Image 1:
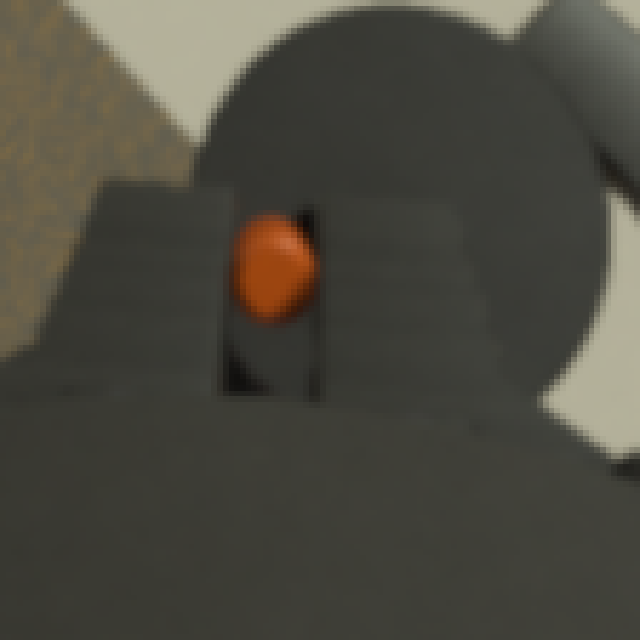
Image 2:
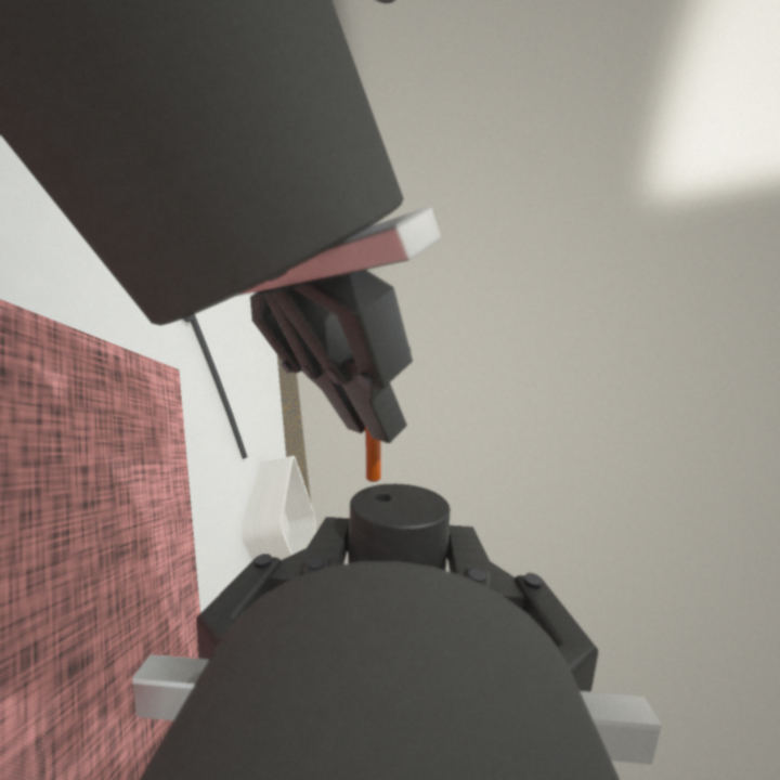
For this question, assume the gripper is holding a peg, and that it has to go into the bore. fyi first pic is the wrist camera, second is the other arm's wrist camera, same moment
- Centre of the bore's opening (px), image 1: x=325, y=243
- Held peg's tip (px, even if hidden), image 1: x=269, y=255
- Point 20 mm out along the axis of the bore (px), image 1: x=333, y=234
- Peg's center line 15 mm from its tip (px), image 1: x=271, y=267
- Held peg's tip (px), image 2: x=373, y=479
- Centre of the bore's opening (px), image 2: x=383, y=497
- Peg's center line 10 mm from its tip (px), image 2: x=373, y=452
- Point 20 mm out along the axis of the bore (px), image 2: x=386, y=441
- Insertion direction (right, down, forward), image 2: [-0.05, 0.99, 0.11]
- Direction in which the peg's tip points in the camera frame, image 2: [0.00, 0.99, 0.17]
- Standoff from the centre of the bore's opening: 5.4 mm
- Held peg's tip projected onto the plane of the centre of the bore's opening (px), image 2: x=372, y=494
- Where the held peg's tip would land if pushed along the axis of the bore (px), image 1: x=269, y=256
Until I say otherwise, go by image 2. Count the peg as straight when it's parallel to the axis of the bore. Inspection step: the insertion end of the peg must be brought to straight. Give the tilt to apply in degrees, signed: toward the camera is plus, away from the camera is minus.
4°
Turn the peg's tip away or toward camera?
toward
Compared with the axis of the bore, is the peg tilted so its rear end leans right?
No
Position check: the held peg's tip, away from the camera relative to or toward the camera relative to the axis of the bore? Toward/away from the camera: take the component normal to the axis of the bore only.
Away
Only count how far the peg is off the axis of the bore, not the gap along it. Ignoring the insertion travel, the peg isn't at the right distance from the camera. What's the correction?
Bring it closer to the camera.
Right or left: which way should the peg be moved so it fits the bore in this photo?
right
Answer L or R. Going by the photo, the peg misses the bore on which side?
L
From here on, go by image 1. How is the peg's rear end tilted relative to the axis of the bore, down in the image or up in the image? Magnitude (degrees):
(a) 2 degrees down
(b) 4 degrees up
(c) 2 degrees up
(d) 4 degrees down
d
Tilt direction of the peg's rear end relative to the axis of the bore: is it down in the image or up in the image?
Down
